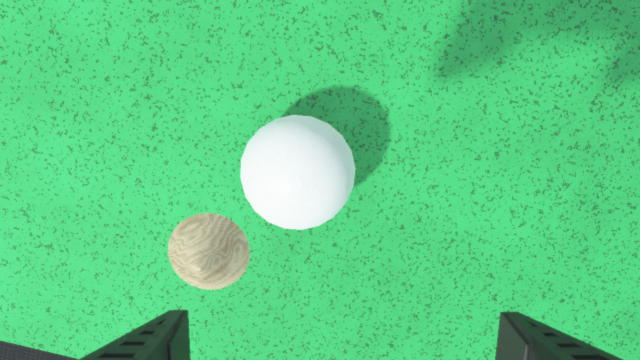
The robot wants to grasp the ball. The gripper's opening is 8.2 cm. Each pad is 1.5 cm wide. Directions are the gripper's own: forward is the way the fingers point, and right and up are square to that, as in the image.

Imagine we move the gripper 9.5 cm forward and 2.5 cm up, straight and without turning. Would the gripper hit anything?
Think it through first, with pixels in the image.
Path of the gripper's tip: (344, 336) to (331, 172)
Height above the table: 17.3 cm to 7.8 cm
Nothing is in the way.
Answer: No.

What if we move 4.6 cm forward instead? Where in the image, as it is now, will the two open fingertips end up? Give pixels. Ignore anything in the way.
(222, 265) and (447, 267)

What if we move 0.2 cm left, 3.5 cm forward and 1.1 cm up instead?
(208, 248) and (452, 251)
